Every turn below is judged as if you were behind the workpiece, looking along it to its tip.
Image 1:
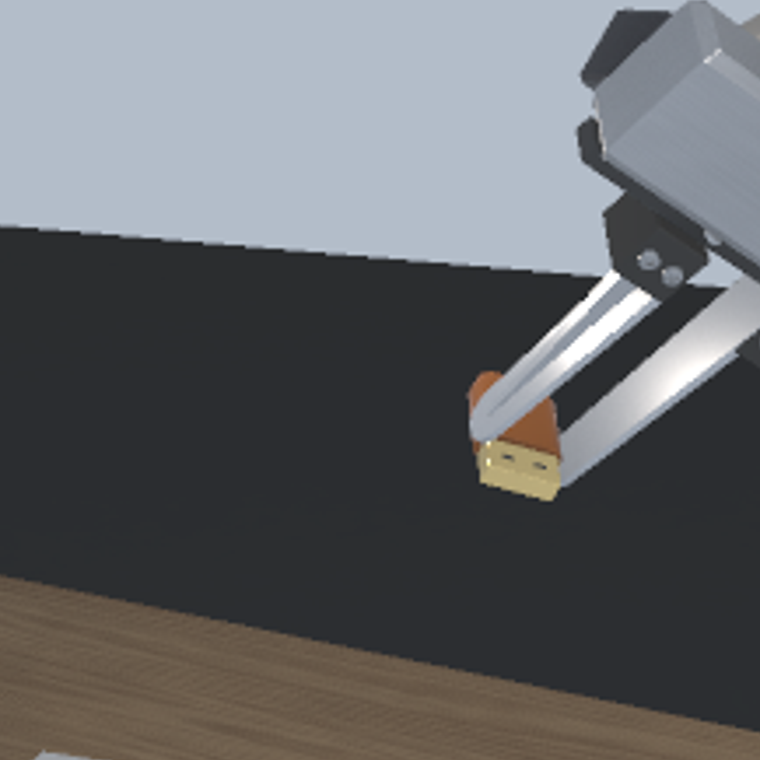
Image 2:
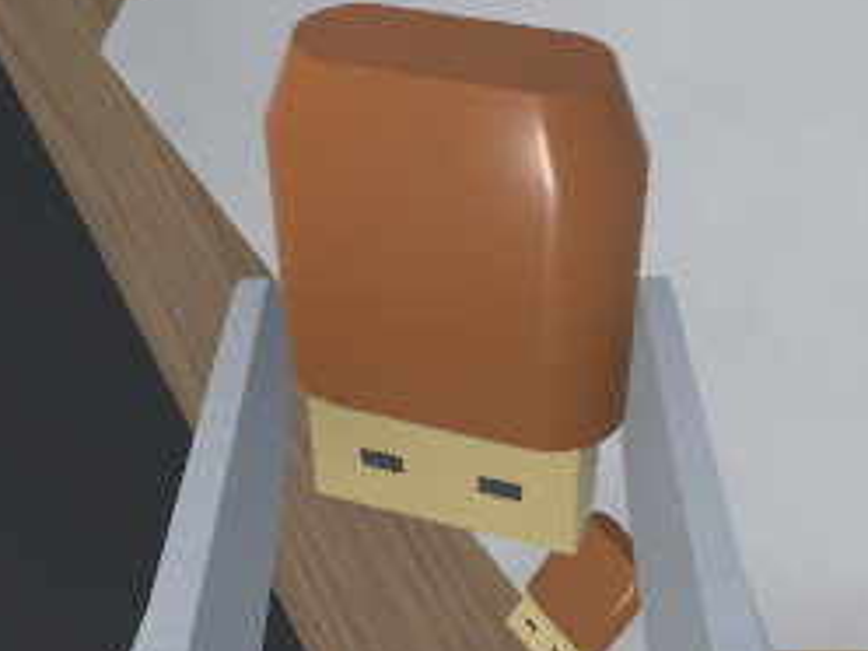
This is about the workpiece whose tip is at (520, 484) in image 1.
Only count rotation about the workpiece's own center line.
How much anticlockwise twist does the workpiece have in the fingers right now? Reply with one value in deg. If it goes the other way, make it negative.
-18

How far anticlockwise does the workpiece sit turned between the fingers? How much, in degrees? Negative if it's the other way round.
-18
